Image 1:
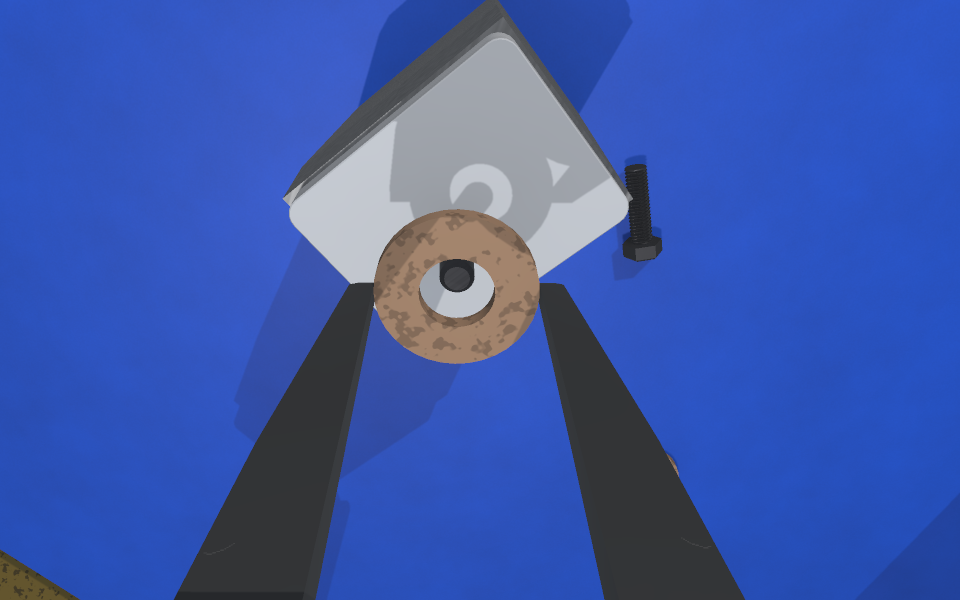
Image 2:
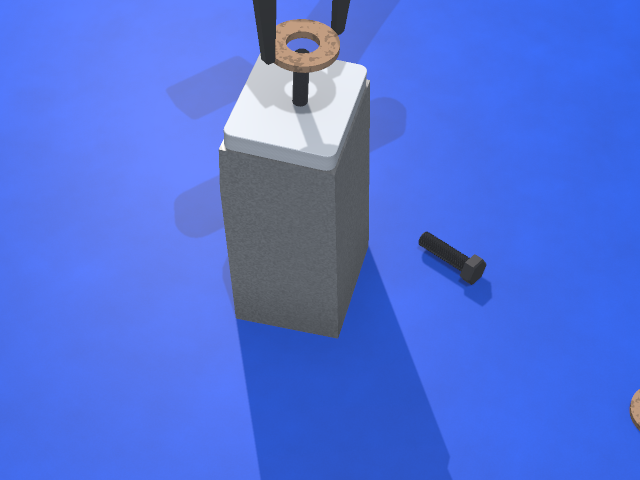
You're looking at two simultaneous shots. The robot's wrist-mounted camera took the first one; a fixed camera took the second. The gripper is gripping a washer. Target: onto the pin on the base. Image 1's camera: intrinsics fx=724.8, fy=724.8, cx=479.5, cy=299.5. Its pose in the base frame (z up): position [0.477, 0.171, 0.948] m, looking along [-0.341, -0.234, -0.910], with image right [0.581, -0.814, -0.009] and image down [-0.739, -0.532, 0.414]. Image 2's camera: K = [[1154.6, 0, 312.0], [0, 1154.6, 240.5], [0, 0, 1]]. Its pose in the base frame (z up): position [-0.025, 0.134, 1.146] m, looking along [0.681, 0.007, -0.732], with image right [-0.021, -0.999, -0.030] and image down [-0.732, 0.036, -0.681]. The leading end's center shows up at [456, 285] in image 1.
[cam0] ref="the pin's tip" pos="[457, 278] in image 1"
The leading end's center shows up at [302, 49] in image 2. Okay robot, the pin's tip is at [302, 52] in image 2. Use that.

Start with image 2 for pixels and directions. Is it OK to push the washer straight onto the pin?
Yes. It's lined up and straight, so push it straight on.
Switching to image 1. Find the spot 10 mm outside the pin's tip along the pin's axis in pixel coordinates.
[457, 299]
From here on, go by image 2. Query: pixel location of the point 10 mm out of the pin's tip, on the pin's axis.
[302, 35]
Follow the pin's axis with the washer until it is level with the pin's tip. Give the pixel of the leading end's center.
[302, 52]
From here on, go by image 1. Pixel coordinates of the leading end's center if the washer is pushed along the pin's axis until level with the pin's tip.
[456, 280]
